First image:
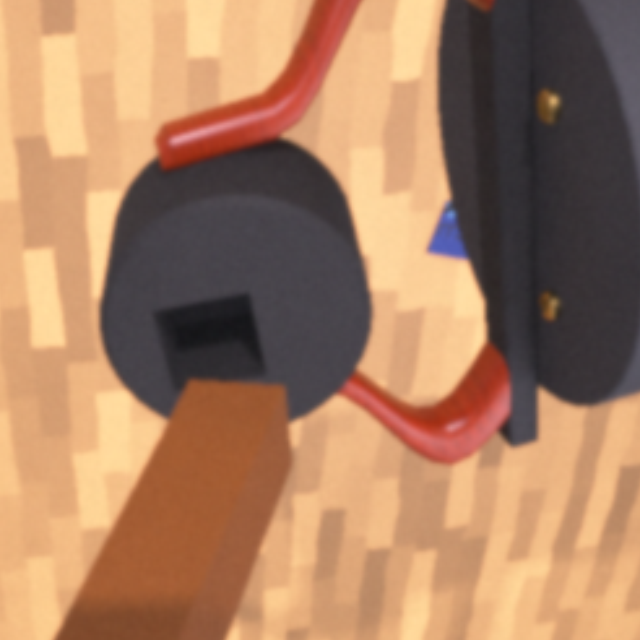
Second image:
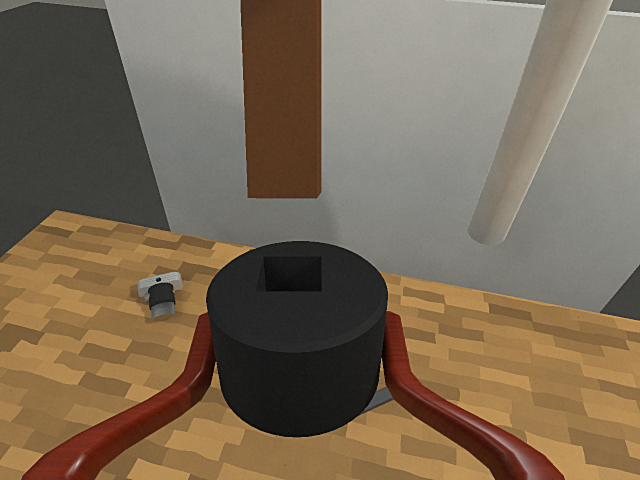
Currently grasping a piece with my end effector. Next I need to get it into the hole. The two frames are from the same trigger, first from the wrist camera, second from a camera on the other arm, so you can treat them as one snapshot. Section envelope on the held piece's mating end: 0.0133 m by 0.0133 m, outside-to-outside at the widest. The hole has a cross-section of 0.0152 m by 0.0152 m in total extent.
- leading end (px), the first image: (242,422)
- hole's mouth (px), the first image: (210,344)
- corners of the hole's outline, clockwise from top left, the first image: (151,311), (249,292), (267,375), (174,392)
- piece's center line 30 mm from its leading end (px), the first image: (173,576)
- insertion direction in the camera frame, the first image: [0.05, -0.64, 0.77]
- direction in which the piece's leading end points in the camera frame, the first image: [0.34, -0.66, 0.68]
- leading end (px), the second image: (287,195)
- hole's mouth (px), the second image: (290,272)
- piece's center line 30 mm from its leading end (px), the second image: (284,37)
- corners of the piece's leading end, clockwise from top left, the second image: (247,198), (262,191), (321,192), (316,198)
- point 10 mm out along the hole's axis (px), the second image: (289,236)
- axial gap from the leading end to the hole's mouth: 22.4 mm
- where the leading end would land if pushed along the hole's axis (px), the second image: (290,283)
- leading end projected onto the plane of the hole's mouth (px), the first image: (239,337)
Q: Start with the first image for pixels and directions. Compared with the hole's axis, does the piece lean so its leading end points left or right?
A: right
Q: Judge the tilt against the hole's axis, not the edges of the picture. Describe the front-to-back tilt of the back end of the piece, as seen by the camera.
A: Leaning away from the camera
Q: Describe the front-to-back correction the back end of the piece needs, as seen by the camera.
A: Leaning toward the camera
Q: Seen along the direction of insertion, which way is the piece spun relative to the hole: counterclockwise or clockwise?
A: It's spun clockwise.
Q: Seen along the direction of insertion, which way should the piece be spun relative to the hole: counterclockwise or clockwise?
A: It should be spun counterclockwise.
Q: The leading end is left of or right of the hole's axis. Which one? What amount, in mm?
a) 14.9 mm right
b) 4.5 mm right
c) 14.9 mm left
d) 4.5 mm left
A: b
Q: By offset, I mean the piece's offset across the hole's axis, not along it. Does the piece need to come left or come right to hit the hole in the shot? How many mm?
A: Left, 4.5 mm
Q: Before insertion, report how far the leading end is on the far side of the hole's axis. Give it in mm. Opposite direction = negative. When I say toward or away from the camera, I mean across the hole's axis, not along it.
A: -1.0
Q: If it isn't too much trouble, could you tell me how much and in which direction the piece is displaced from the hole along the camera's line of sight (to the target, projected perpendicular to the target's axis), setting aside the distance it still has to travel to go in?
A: 1.0 mm toward the camera
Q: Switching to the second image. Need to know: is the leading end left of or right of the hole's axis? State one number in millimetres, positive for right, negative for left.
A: -0.2
